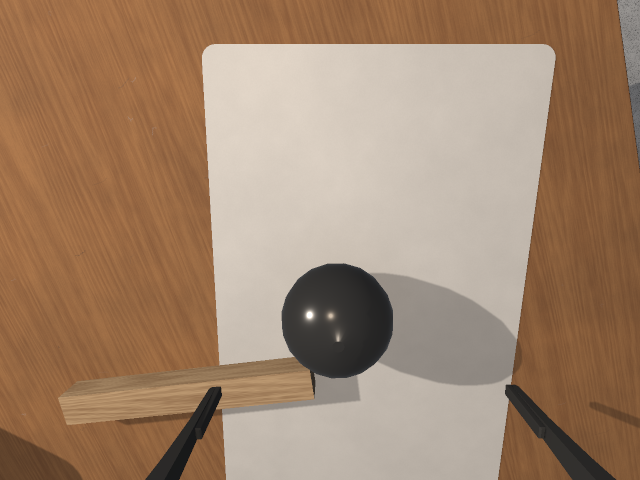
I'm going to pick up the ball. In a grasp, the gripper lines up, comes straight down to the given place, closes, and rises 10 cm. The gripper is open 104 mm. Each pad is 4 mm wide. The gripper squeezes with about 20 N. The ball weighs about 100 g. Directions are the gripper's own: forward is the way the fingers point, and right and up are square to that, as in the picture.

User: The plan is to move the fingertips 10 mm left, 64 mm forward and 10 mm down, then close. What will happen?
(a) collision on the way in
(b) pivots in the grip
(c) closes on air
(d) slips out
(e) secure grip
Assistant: d

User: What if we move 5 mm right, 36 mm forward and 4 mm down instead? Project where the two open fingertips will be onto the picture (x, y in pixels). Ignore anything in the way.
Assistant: (255, 350) and (476, 348)

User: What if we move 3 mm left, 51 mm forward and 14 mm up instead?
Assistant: (242, 302) and (450, 299)

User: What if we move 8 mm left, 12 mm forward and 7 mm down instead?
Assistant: (212, 386) and (467, 384)

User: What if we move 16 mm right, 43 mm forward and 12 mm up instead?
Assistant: (278, 313) and (496, 310)
